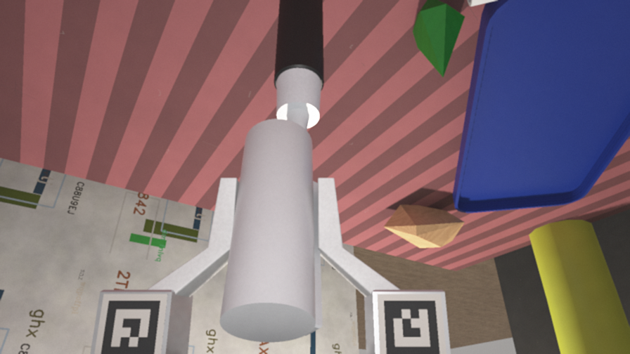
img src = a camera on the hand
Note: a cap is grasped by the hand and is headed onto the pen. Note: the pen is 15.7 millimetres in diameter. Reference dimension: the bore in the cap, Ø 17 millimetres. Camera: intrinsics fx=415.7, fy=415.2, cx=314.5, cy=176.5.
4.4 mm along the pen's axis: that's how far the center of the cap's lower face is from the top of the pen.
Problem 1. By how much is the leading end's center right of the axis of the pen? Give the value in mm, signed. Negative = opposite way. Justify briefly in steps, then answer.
Leading end at (278, 144), pen at (297, 139)
Gap along the axis ≈ 4.4 mm
Pushed straight on, it lands at (279, 132)
Its miss has a component of 18.1 px left
Scale that way ≈ 3.17 px/mm
Offset = 18.1 / 3.17 = 5.7 mm
=> -5.7
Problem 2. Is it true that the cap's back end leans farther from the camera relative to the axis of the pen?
no
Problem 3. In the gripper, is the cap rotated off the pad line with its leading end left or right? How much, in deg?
left, 1°
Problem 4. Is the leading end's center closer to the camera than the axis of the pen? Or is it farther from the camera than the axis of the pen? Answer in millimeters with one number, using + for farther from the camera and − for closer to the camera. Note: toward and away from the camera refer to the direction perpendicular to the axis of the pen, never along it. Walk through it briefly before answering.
Leading end at (278, 144), pen at (297, 139)
Gap along the axis ≈ 4.4 mm
Pushed straight on, it lands at (279, 132)
Its miss has a component of 5.9 px closer to the camera
Scale that way ≈ 1.91 px/mm
Offset = 5.9 / 1.91 = 3.1 mm
=> -3.1
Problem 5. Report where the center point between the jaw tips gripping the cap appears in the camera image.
(278, 184)
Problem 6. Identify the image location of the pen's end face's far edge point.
(297, 143)
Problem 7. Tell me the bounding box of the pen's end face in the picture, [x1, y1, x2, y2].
[290, 134, 304, 143]
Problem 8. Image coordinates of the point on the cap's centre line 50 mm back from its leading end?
(269, 295)
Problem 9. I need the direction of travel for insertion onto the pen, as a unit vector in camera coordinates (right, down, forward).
[0.00, -0.85, 0.52]
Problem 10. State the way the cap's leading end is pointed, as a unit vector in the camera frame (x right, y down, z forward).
[-0.02, -0.74, 0.68]
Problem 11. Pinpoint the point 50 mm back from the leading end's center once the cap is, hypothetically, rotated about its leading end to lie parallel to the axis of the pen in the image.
(269, 310)
